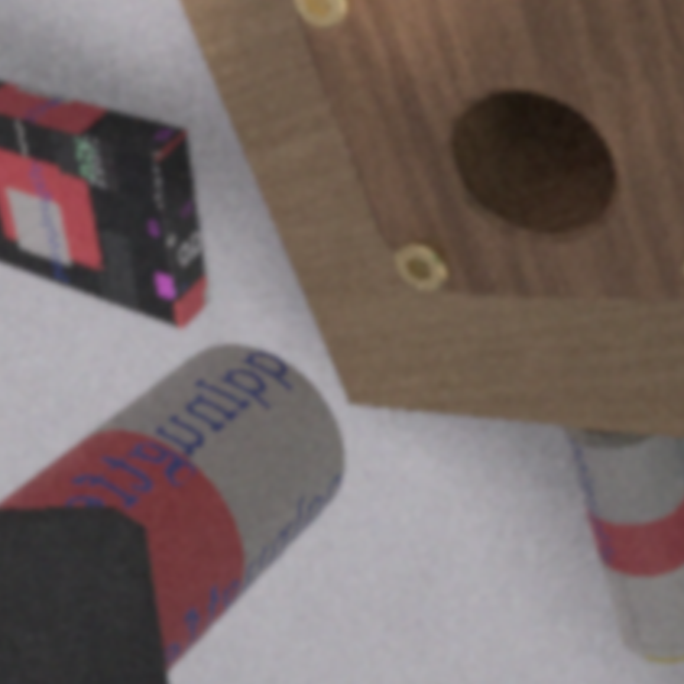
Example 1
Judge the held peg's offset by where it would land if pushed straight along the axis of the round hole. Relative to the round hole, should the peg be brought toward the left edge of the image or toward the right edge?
It should be brought toward the right edge.

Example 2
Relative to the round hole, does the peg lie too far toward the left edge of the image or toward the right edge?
It lies too far toward the left edge.

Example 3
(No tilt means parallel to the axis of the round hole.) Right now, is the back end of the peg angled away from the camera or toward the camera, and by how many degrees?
Toward the camera, 15 degrees
